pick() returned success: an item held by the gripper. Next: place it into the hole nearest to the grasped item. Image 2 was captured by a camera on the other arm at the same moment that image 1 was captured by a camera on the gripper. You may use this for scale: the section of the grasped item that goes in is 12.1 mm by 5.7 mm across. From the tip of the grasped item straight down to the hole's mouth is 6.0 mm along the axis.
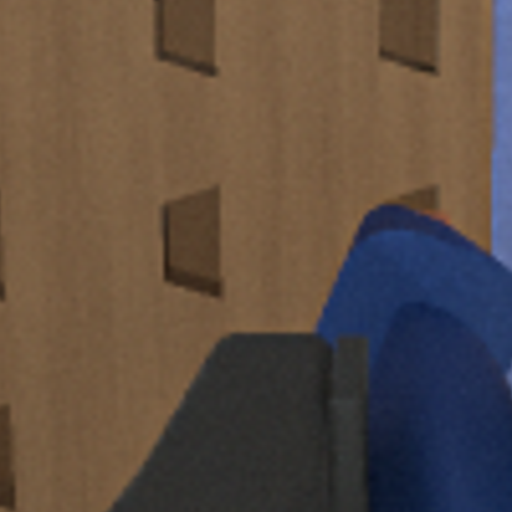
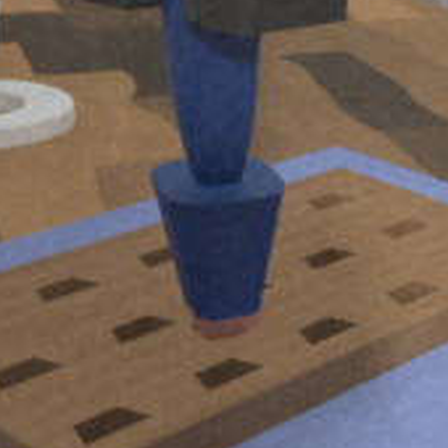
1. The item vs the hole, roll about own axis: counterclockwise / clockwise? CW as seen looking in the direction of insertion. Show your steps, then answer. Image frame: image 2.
Across its tip, its midline runs from (207, 337) to (239, 331)
Matched to the hole, that would run from (210, 340) to (235, 329)
So it's rolled about 23° clockwise
Final answer: clockwise
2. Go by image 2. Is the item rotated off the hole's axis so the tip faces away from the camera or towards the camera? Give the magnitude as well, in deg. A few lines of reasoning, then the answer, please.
If it were straight, the item would be seen about 64° from end-on
It's seen about 61° from end-on
Its back end leans 64 - 61 = 3° towards the camera, so its tip points away from the camera
Final answer: 3 degrees away
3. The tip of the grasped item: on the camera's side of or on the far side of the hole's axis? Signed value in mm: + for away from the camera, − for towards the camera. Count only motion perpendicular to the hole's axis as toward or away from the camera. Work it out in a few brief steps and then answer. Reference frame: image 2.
Image 2: tip at (223, 334), hole at (224, 372)
Image 1: tip at (396, 245), hole at (408, 241)
Let g be the gap along the axis, d the offset away from image 2's camera, and s the offset to the right in image 2
s ≈ 0.0 mm
In image 2 it looks 6.2 mm out along the axis: 0.88 g + 0.47 d = 6.2
In image 1 it looks 0.3 mm out along the axis: 0.29 g - 0.71 d - 0.65 s = 0.3
Solving: g = 6.0 mm, d = 2.0 mm
Final answer: 2.0
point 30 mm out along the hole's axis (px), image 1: (421, 336)
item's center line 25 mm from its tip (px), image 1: (415, 334)
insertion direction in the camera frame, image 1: [-0.03, -0.22, 0.97]
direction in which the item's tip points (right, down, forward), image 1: [-0.07, -0.25, 0.97]
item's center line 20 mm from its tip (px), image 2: (218, 220)
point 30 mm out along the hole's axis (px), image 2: (217, 197)
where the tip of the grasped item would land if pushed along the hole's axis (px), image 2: (224, 366)
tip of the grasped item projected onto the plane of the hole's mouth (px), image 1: (394, 229)
